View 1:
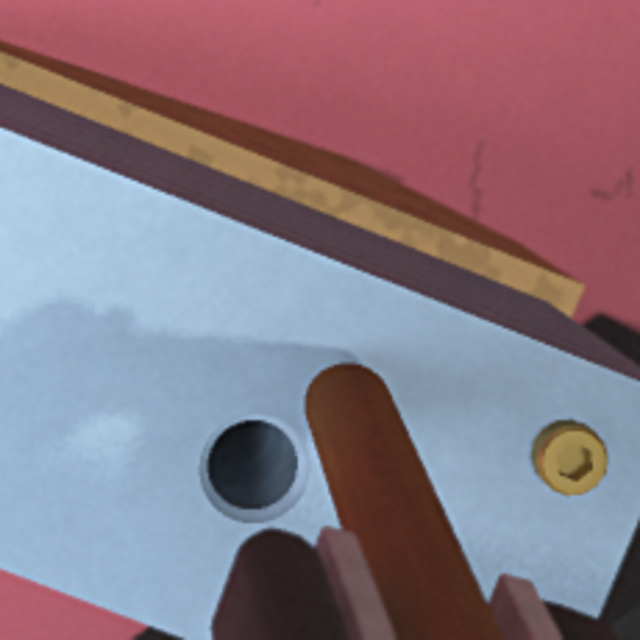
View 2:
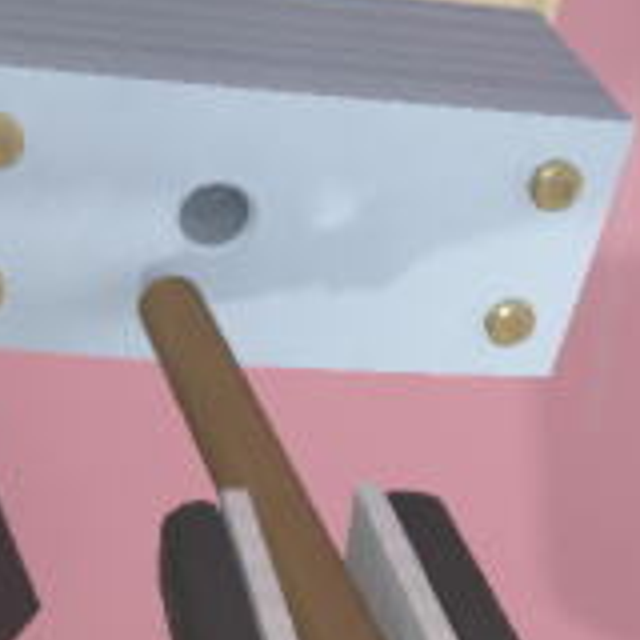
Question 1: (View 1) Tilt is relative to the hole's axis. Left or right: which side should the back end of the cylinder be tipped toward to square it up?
Right
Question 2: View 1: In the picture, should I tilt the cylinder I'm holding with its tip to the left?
Yes
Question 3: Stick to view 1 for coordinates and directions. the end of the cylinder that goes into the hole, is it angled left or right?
right
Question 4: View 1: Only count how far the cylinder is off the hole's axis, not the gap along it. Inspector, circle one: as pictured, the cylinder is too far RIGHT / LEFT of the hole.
Right
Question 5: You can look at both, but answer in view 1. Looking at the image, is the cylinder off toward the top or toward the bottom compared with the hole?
It's off toward the top of the image.
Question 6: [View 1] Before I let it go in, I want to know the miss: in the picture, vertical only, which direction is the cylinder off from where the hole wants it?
Up
